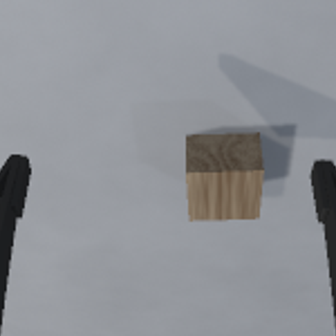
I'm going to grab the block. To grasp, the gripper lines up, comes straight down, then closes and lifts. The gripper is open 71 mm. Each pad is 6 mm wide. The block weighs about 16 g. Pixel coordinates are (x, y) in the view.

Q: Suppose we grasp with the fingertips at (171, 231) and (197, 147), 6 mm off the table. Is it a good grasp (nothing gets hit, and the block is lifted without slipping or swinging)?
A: No.
